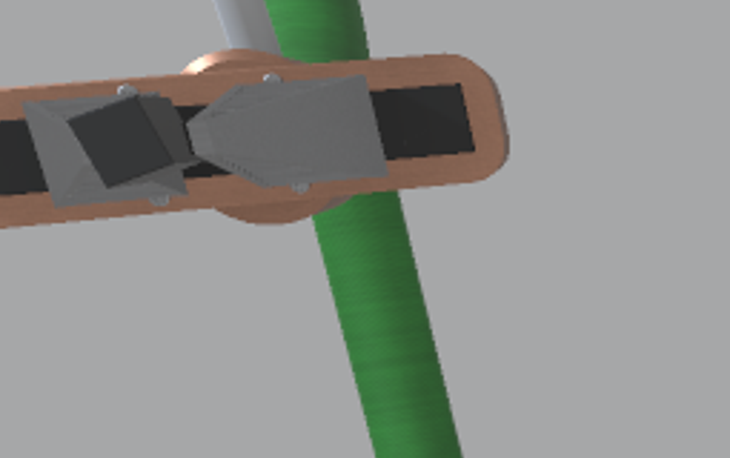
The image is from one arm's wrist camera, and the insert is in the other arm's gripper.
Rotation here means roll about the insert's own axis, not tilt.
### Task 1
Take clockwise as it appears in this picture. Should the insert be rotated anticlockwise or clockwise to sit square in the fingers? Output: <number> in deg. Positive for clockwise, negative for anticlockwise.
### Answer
15
